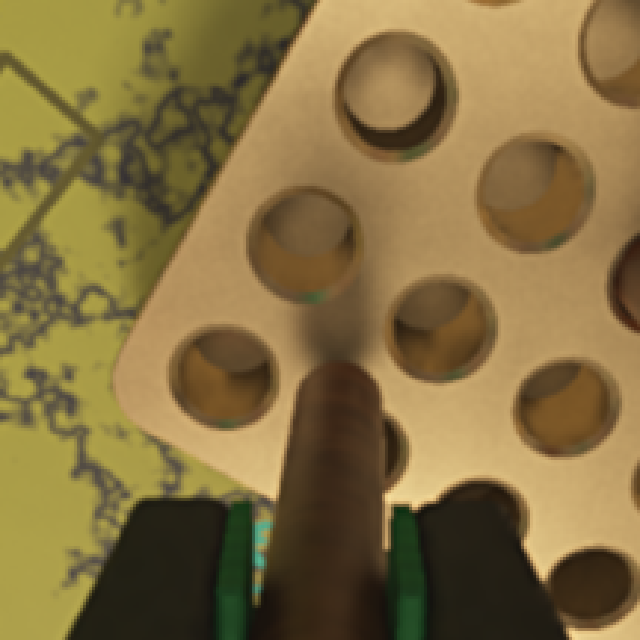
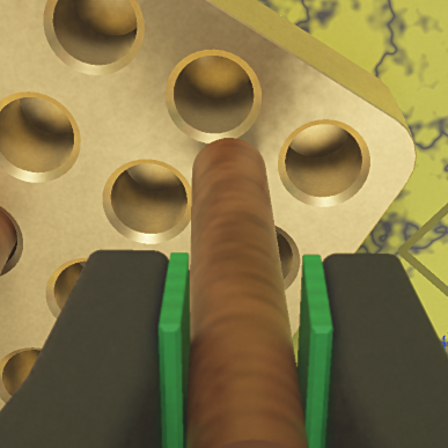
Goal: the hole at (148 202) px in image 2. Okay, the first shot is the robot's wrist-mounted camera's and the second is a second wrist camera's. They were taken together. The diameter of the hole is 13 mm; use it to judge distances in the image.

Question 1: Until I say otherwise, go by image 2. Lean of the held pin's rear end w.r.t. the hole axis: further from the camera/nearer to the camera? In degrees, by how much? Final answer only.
1 degree further
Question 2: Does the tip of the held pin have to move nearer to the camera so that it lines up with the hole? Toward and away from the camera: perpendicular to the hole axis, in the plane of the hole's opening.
No
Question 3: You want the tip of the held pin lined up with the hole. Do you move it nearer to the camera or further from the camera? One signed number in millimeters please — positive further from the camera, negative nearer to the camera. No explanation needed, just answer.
10
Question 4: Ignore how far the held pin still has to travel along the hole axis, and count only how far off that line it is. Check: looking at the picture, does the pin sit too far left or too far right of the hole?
Too far right
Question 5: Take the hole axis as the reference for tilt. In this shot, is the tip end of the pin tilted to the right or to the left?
It's tilted to the left.
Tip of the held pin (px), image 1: [339, 403]
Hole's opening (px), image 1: [441, 330]
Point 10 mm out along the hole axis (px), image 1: [448, 354]
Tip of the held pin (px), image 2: [229, 172]
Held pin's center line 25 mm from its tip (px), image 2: [234, 244]
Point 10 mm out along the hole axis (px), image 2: [142, 226]
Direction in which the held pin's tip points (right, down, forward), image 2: [-0.07, -0.49, 0.87]
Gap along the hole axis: 7 mm
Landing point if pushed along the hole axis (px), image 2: [229, 157]
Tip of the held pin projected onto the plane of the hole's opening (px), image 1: [338, 385]
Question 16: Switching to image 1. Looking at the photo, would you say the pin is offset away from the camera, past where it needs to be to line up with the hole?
Yes
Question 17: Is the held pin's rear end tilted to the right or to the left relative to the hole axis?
Left
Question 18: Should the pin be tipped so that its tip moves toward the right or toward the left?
Its tip should move toward the left.
